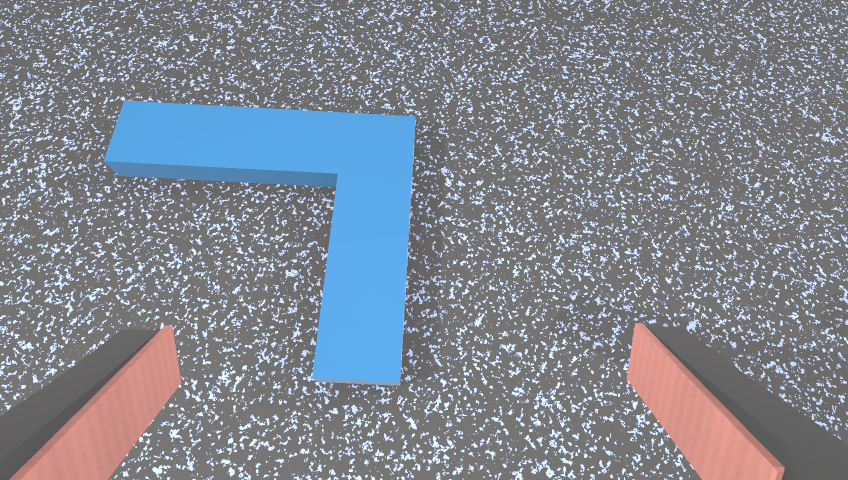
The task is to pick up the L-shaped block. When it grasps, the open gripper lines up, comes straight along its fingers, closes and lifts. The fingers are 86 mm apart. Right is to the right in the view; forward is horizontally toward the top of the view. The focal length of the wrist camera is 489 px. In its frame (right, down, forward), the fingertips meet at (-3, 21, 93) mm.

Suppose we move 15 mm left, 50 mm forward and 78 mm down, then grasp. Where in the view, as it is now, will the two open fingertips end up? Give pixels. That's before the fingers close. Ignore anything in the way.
(252, 252) and (482, 252)

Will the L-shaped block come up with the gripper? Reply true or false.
true
